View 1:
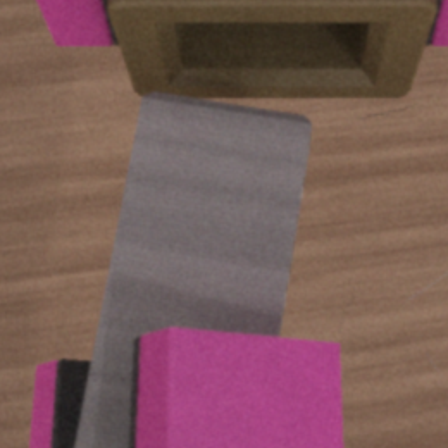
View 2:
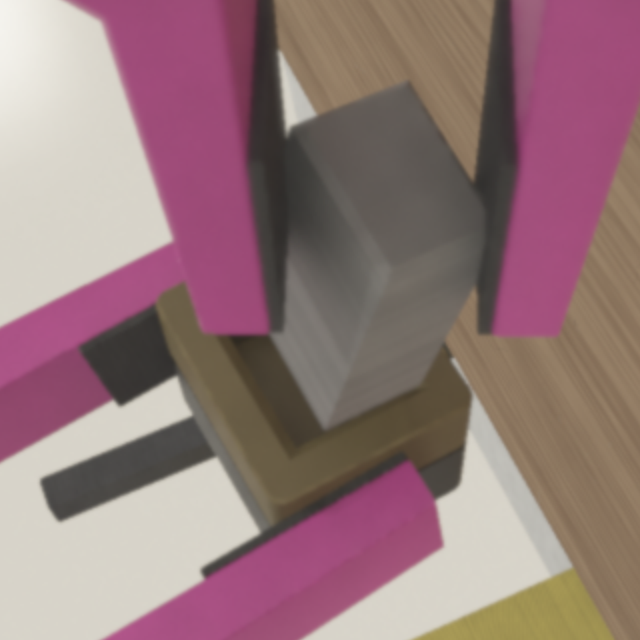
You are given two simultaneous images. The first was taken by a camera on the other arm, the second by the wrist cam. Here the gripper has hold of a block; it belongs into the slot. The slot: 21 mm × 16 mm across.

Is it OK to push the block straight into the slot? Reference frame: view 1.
No. Tilt the block's back end 9° right and 7° toward the camera, pivoting on its leading end. Shift the block 4.5 mm right. Then guide it straight in.
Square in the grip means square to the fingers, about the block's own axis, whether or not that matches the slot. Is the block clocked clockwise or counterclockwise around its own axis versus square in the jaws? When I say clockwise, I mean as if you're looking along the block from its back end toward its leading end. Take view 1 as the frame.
Counterclockwise
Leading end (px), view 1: x=231, y=114
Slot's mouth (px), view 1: x=272, y=56
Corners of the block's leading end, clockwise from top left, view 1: x=153, y=91, x=304, y=115, x=303, y=135, x=164, y=113
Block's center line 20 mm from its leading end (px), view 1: x=199, y=296
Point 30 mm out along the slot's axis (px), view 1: x=272, y=329
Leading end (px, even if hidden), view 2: x=334, y=346
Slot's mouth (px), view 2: x=311, y=347
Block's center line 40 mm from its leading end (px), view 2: x=398, y=177
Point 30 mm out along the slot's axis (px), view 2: x=298, y=211
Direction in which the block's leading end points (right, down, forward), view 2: [-0.19, 0.35, 0.92]
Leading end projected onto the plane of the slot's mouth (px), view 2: x=336, y=371
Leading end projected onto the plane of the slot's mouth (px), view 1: x=232, y=59
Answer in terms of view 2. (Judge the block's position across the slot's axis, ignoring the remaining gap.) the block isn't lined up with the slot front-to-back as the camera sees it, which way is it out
forward, toward the camera
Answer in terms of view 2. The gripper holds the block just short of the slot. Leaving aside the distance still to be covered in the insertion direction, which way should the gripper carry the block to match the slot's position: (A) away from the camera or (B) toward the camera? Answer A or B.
A
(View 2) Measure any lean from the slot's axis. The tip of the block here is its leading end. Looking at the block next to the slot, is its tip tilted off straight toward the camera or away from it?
Its tip is tilted off away from the camera.
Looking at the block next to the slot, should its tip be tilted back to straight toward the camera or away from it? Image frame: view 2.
Its tip should be tilted back toward the camera.
